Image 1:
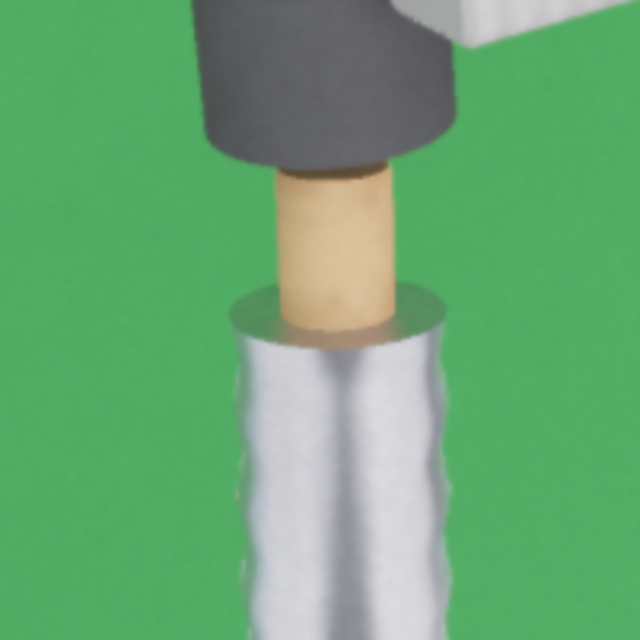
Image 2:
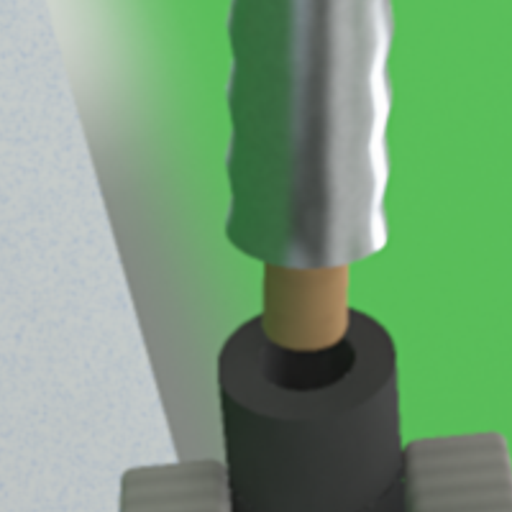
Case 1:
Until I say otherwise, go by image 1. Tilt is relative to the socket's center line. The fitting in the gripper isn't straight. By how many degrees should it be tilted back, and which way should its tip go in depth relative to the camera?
7°, tip toward the camera
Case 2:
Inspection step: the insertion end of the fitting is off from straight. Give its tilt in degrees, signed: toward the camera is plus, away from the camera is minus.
-7°
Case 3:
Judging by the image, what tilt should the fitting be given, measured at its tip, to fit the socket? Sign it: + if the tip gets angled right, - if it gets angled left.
-3°
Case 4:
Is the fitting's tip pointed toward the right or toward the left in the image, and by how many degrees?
Toward the right, 3°
